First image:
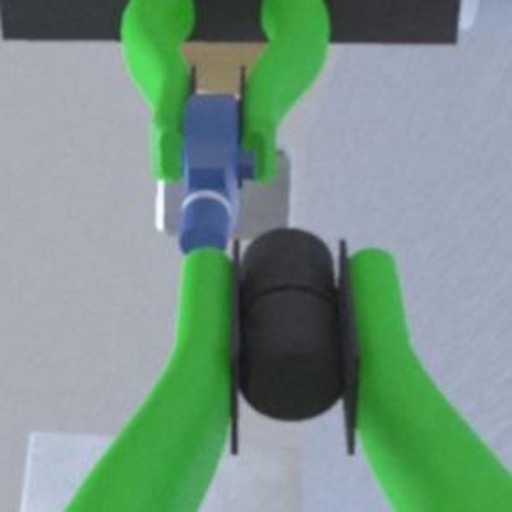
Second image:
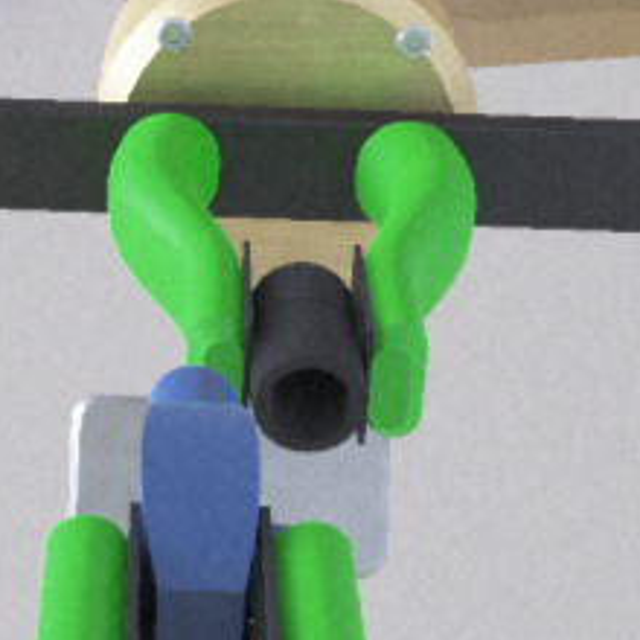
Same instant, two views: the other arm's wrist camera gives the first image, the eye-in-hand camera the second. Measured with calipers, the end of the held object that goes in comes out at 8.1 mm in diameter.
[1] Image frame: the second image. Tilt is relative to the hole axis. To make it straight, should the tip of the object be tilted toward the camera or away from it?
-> The tip should be tilted 2° away from the camera.

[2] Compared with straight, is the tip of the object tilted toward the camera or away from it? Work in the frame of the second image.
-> The tip is tilted 2° toward the camera.

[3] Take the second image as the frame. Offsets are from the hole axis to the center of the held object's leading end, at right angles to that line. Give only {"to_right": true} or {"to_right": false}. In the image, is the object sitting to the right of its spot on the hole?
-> {"to_right": false}

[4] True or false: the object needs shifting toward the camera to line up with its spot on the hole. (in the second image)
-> False

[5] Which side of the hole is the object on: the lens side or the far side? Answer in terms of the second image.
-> the lens side

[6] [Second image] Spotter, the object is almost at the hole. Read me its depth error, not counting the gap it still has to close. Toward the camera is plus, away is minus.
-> +16.1 mm
